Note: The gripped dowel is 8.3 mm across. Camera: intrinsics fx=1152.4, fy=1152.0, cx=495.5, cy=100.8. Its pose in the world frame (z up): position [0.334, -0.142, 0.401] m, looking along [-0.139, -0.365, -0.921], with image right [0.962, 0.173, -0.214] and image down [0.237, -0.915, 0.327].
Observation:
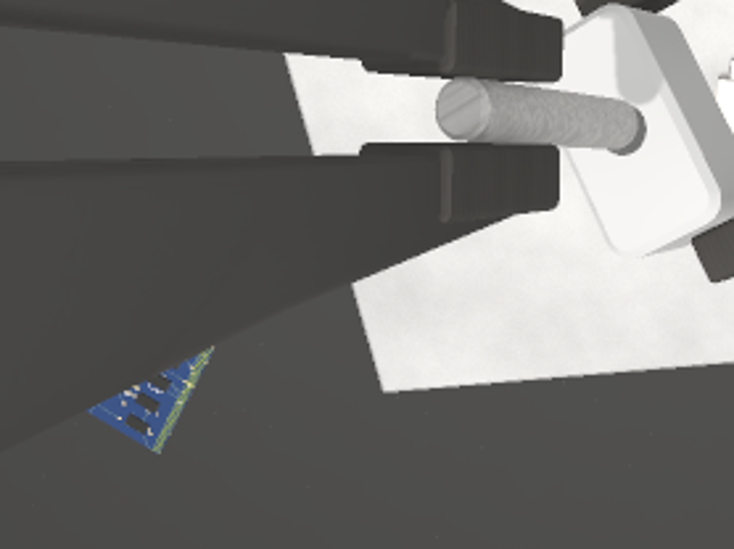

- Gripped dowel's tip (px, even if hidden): [616, 124]
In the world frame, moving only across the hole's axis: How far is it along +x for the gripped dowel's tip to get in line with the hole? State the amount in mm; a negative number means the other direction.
-3.0
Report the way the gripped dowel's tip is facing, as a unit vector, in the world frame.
[0.37, -0.28, -0.88]
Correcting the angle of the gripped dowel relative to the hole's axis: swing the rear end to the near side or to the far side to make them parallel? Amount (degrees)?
0°
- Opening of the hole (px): [621, 129]
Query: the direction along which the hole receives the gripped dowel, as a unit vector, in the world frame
[0.36, -0.26, -0.90]
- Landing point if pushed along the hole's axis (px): [640, 124]
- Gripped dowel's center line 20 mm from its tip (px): [561, 118]
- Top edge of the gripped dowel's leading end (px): [616, 104]
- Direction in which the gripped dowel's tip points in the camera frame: [0.50, 0.06, 0.87]
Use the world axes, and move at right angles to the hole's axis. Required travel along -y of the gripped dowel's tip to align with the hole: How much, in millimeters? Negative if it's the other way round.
1.9
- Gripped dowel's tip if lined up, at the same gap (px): [596, 128]
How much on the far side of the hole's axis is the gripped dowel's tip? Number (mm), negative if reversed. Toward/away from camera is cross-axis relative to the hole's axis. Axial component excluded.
-3.5
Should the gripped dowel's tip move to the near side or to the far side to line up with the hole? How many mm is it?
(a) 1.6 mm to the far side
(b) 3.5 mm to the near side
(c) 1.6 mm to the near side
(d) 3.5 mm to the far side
d
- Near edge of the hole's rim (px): [646, 129]
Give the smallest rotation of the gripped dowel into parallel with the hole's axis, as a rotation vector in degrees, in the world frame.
[2, 1, 0]
